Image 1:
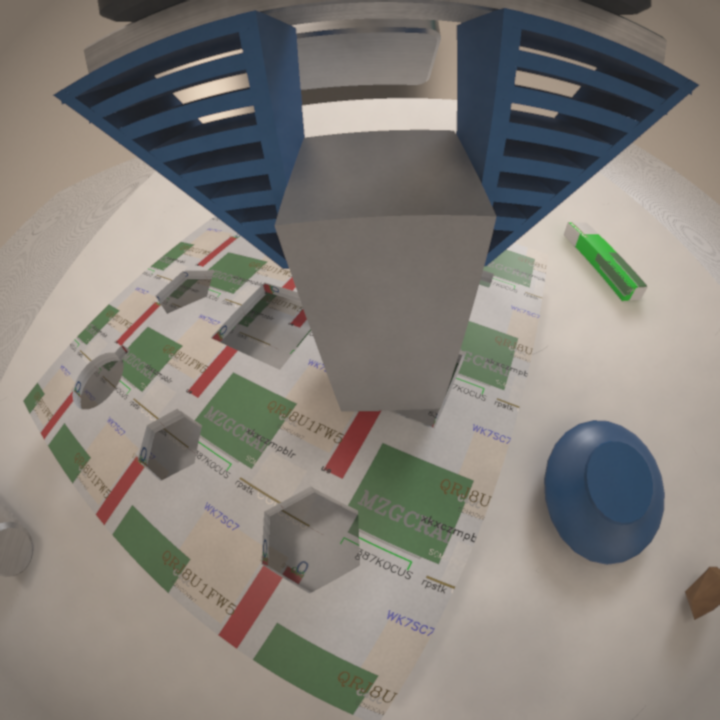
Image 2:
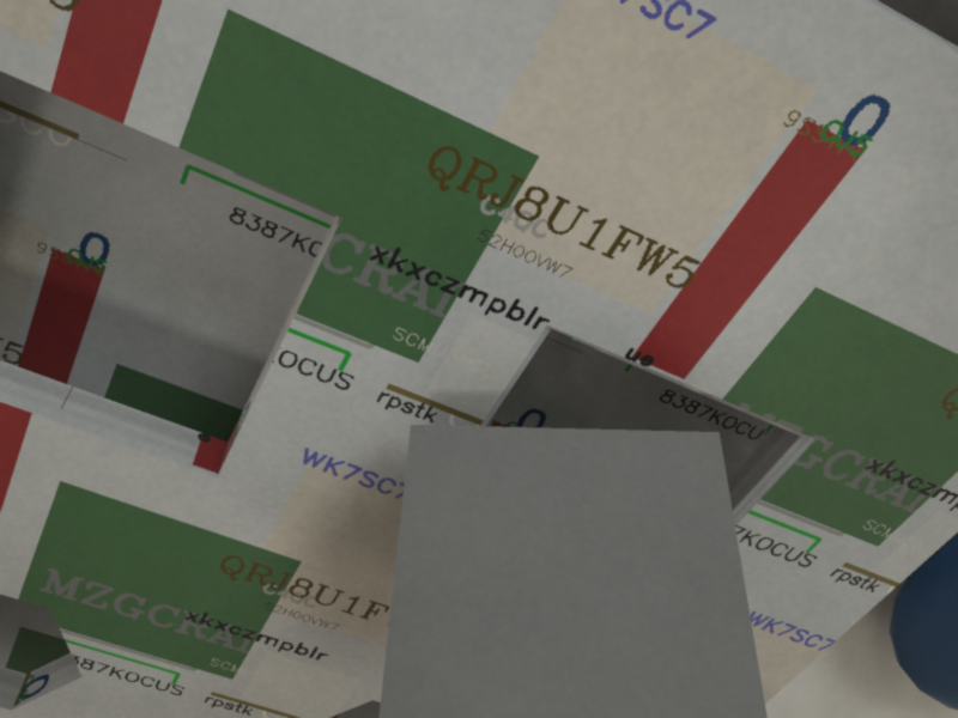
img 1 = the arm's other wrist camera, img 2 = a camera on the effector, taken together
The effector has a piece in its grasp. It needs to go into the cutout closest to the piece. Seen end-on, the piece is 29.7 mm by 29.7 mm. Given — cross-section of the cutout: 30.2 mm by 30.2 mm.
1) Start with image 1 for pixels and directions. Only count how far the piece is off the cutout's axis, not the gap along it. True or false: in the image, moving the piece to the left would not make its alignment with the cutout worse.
False
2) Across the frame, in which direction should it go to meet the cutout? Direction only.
right
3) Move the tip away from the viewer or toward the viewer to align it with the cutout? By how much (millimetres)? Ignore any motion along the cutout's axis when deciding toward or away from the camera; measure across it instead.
away, 2 mm
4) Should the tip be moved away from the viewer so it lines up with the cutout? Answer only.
yes
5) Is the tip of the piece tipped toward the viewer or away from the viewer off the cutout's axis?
away
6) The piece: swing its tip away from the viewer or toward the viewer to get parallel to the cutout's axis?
toward
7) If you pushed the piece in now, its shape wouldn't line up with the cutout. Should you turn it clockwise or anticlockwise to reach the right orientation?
Turn it clockwise.
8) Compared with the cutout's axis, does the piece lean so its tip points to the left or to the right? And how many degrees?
right, 1°
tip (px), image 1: [389, 366]
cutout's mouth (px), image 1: [405, 370]
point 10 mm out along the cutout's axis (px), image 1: [407, 350]
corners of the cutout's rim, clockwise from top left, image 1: [383, 325], [463, 353], [432, 425], [342, 388]
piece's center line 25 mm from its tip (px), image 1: [388, 318]
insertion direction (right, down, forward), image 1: [0.06, 0.62, 0.79]
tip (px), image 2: [556, 519]
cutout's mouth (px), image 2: [604, 487]
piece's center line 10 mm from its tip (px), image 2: [558, 601]
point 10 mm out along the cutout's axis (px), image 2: [613, 556]
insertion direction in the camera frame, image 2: [0.01, -0.60, 0.80]
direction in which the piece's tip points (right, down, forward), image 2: [0.04, -0.71, 0.70]
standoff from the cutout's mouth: 4 mm
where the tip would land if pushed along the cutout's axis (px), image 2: [554, 494]
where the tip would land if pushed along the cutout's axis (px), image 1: [389, 373]
